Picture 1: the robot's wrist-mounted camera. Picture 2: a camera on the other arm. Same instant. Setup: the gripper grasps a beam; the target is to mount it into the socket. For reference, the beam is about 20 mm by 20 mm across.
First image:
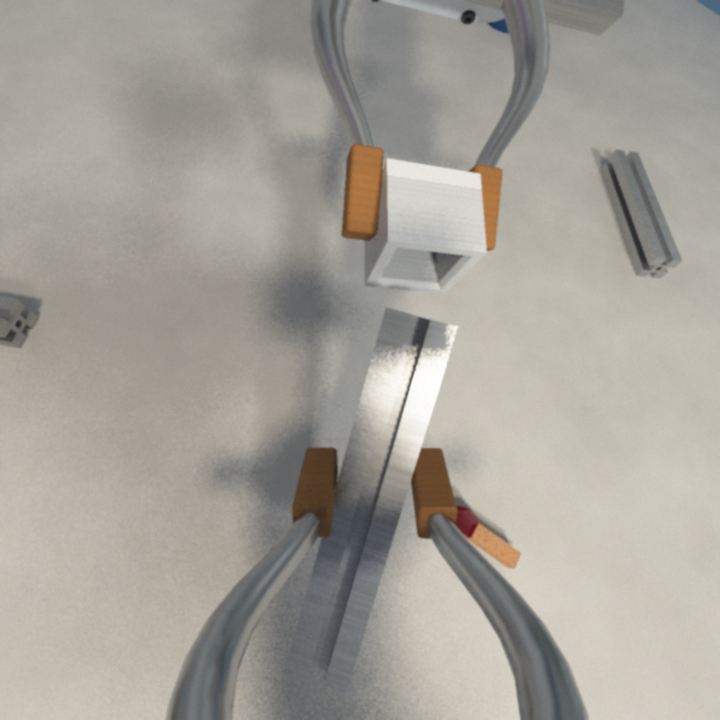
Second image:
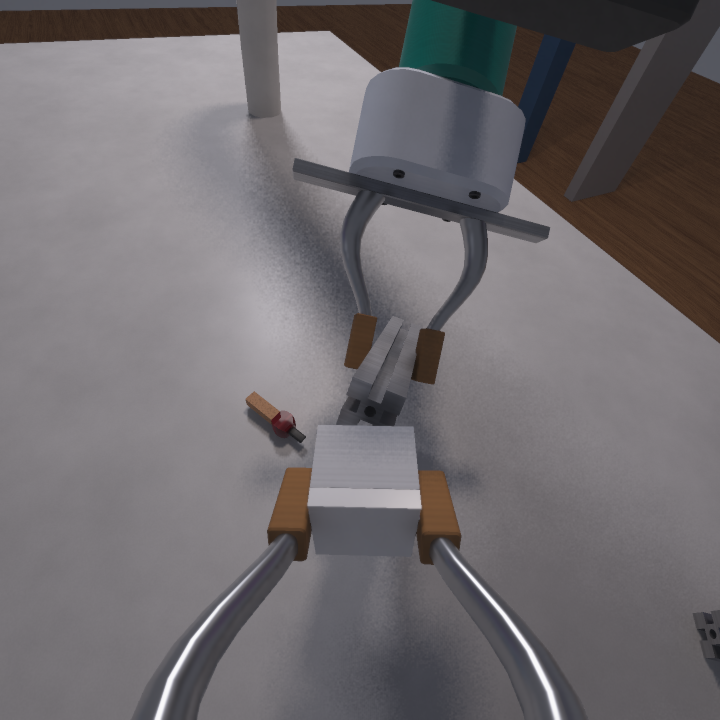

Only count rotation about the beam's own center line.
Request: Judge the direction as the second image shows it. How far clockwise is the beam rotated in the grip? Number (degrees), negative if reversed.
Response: 4.9
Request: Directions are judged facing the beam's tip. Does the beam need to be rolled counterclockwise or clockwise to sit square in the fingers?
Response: Counterclockwise
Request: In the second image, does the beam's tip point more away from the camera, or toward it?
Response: Toward
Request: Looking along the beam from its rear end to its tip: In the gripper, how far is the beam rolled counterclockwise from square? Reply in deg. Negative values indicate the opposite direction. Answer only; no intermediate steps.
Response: 4.9
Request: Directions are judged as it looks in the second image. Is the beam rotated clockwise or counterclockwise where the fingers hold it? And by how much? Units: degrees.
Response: Clockwise, 4.9°
